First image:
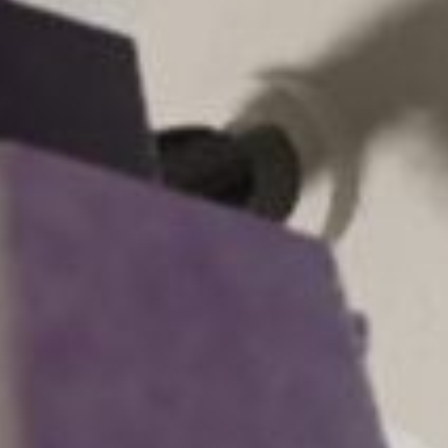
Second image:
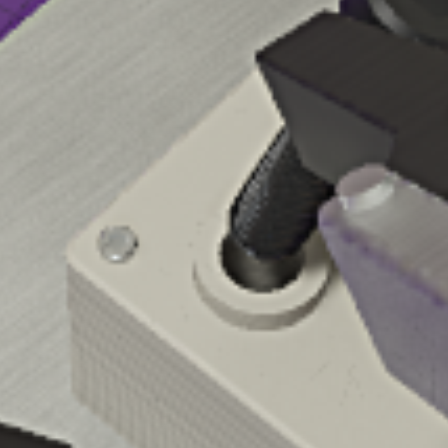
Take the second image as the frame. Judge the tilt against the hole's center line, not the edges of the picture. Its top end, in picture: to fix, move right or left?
left

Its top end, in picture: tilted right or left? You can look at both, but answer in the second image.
right

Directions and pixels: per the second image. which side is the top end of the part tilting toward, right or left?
right

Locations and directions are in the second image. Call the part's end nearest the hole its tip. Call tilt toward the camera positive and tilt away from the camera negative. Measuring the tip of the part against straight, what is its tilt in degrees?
-3°
